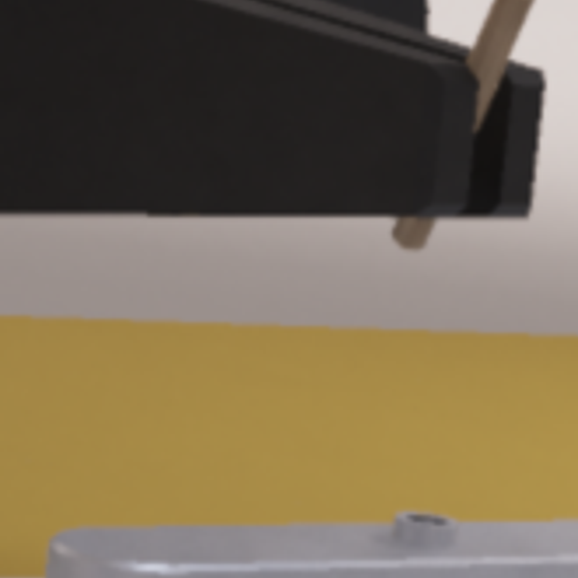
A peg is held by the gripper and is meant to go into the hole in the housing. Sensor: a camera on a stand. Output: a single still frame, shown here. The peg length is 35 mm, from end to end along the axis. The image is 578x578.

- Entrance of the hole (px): (427, 519)
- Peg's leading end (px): (406, 243)
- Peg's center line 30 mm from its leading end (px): (504, 20)
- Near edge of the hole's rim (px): (427, 523)
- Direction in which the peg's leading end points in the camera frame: [-0.32, 0.71, 0.63]
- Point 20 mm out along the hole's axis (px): (450, 357)
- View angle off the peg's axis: 61 degrees
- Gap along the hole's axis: 34 mm
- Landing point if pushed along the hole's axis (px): (368, 524)
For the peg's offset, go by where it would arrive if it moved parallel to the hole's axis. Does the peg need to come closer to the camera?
No.
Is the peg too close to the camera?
Yes.
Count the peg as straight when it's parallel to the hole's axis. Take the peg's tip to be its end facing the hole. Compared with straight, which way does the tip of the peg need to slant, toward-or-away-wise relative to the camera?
Toward the camera
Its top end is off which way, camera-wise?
Toward the camera.
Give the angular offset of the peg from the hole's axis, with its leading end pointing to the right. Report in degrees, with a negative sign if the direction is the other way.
-15
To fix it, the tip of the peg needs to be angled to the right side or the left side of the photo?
It needs to be angled to the right side.
